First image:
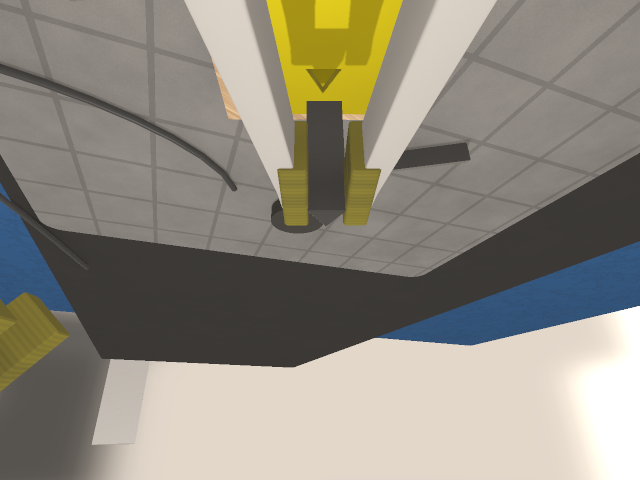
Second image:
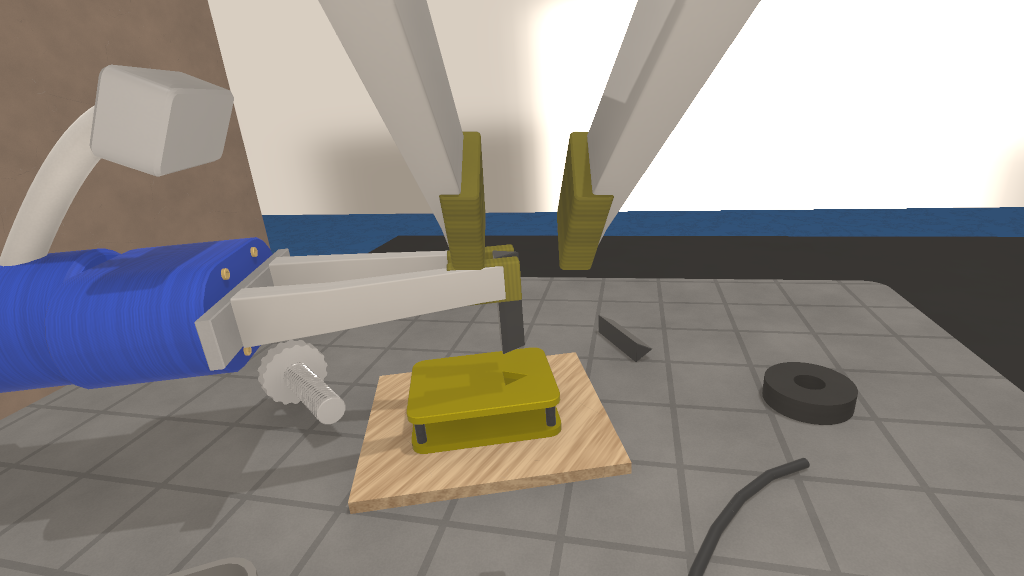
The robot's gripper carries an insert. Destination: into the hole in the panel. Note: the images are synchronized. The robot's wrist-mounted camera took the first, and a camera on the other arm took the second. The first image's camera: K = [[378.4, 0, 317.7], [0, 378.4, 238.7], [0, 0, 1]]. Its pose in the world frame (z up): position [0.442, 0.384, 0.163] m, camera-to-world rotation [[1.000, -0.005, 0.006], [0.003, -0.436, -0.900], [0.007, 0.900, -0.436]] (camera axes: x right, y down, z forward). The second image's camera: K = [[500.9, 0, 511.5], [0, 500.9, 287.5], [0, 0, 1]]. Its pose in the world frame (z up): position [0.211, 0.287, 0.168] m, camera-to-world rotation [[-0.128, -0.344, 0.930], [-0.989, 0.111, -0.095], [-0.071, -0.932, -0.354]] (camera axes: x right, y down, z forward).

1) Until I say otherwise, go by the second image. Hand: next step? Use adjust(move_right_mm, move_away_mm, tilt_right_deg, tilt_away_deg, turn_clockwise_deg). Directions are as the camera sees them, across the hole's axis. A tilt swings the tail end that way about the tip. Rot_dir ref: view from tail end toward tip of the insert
adjust(0.1, 0.0, 0, 0, 0)

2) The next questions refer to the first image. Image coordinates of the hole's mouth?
(323,77)

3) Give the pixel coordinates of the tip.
(323,107)

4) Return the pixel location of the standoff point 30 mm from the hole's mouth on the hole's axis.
(324,131)

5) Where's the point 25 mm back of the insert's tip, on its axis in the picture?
(325,156)

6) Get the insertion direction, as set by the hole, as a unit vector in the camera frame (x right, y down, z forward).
[-0.01, -0.90, 0.44]

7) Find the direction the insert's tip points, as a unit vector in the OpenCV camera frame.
[-0.01, -0.90, 0.44]

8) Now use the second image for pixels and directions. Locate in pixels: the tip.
(509,347)

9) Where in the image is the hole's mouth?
(512,376)

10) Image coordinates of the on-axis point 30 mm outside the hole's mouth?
(507,326)

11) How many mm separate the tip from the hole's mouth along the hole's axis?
17.6 mm

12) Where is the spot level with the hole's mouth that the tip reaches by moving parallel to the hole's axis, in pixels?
(511,376)

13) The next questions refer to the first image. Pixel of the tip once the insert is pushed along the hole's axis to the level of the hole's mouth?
(323,77)

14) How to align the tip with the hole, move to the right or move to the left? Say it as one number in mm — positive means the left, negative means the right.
0.0
